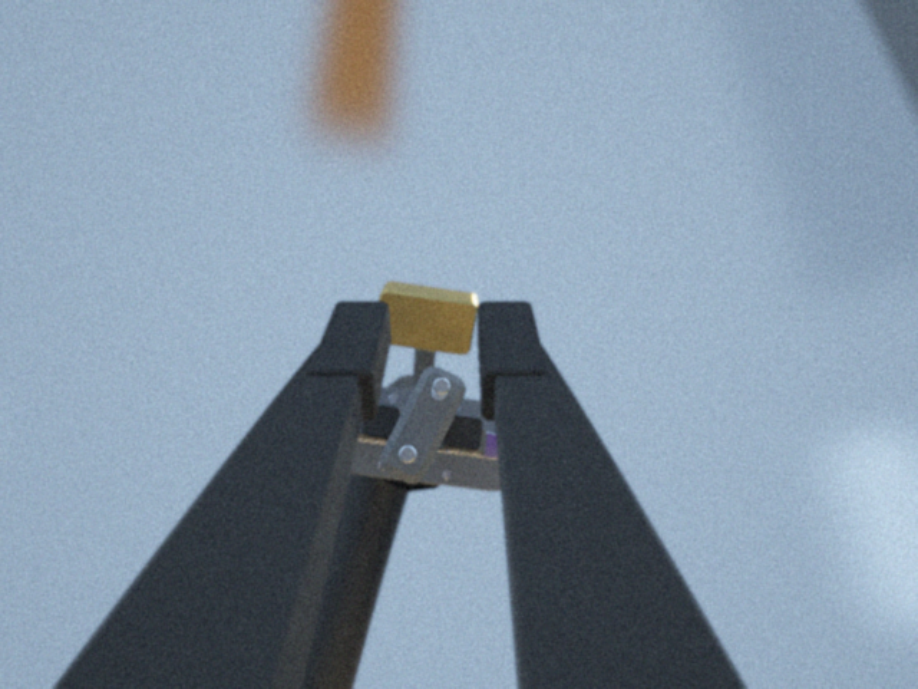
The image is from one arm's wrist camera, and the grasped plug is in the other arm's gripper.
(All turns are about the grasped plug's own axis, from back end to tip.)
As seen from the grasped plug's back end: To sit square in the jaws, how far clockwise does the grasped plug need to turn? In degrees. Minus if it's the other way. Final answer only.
18.5
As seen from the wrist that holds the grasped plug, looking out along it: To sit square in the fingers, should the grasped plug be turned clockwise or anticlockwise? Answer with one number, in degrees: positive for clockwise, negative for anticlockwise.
18.5
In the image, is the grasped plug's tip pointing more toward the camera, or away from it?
toward
